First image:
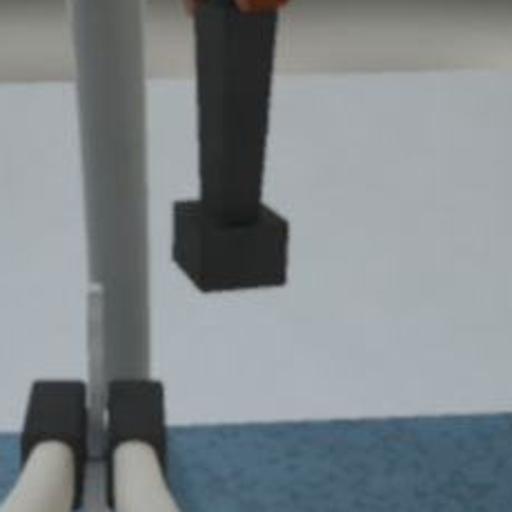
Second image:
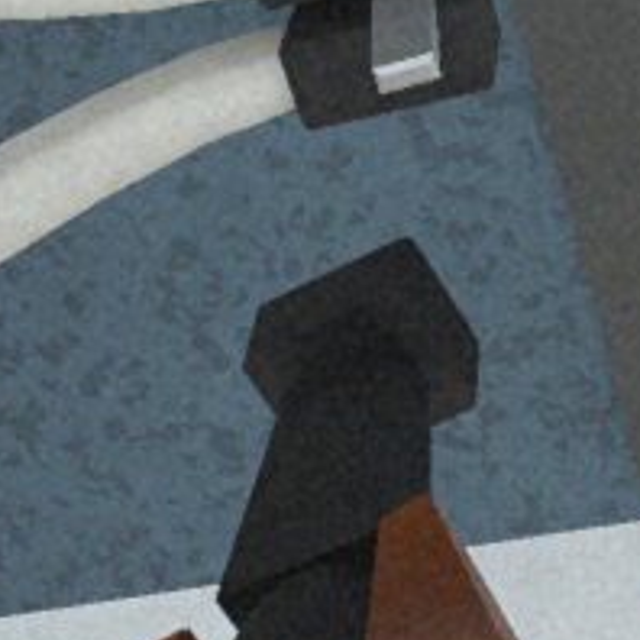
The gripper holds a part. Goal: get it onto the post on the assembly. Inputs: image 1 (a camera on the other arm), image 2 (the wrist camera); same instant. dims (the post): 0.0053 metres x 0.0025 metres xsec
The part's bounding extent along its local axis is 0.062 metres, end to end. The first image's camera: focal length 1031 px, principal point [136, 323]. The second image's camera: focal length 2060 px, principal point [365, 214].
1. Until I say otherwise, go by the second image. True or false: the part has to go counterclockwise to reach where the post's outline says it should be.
False.
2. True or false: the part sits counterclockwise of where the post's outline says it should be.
True.
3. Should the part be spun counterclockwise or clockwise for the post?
Clockwise
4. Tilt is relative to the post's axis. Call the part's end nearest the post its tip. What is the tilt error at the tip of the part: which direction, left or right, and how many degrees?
Right, 5°
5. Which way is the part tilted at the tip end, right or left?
Right
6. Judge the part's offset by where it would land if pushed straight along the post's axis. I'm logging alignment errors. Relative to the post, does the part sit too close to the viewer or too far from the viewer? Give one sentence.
It sits too far from the viewer.
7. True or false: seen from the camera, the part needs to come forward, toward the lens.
True
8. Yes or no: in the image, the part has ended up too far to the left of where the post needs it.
Yes
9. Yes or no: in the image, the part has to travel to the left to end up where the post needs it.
No
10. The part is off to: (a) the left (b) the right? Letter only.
a
